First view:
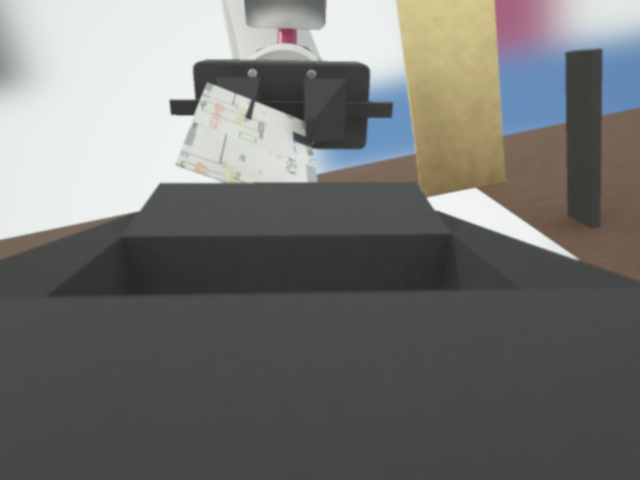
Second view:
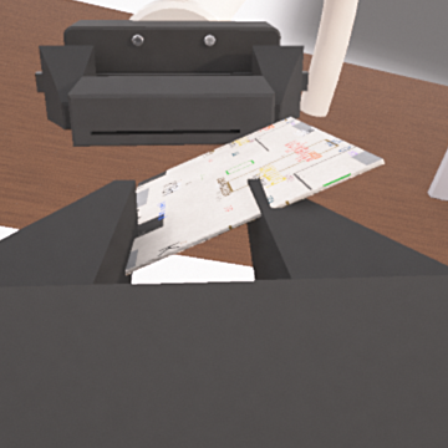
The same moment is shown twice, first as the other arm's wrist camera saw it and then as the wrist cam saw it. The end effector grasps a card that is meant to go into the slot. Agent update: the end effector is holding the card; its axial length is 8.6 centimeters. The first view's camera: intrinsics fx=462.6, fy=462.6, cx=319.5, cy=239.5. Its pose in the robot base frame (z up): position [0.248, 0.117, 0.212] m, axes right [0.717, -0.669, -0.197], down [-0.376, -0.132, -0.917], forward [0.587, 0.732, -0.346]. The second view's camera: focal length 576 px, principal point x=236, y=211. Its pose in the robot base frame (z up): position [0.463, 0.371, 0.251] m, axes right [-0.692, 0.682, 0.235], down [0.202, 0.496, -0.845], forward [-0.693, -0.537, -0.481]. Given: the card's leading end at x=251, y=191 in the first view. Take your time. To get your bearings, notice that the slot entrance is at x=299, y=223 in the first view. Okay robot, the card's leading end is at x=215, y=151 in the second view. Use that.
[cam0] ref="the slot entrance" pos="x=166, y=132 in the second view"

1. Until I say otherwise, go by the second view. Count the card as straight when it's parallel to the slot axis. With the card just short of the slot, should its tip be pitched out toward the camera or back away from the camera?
Out toward the camera

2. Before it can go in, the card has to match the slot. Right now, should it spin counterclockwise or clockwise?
clockwise

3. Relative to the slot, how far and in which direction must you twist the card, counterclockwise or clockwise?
Twist it 23° clockwise.

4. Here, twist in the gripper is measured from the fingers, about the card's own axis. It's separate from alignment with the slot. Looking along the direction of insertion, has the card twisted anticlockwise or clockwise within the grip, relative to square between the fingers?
anticlockwise

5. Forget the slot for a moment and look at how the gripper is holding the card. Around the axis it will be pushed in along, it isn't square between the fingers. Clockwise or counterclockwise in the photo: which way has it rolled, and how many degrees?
counterclockwise, 23 degrees

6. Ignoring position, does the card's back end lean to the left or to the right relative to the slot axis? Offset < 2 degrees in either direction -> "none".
none
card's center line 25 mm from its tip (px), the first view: x=254, y=159
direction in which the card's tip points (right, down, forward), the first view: [0.07, 0.59, -0.80]
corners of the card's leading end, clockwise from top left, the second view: x=142, y=180, x=286, y=118, x=287, y=121, x=143, y=183
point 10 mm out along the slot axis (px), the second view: x=165, y=140
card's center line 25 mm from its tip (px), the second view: x=221, y=163
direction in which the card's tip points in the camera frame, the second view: [-0.11, -0.25, 0.96]
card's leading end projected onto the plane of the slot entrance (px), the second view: x=211, y=129
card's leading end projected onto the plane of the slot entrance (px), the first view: x=245, y=221
